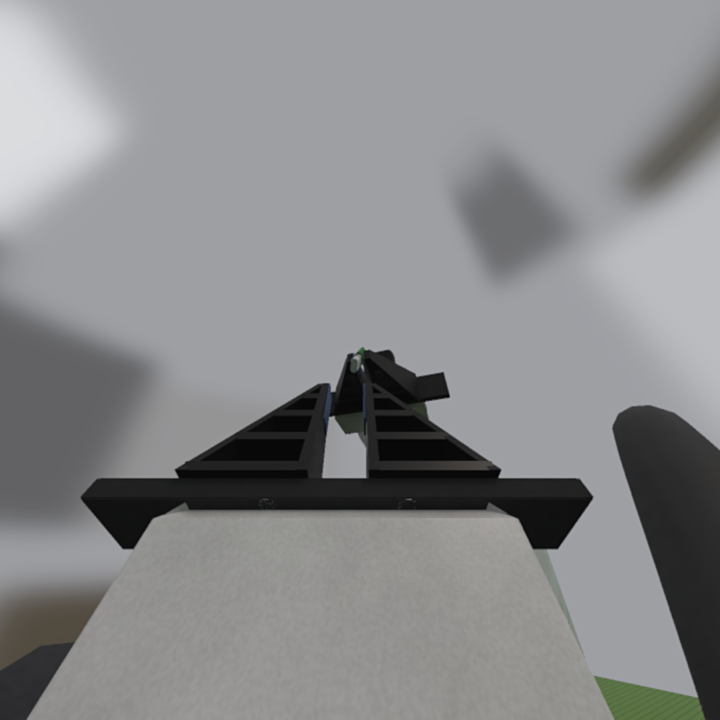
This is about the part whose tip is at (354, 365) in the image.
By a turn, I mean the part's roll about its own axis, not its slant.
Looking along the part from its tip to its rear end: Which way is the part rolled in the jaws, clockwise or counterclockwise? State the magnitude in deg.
clockwise, 18.9 deg
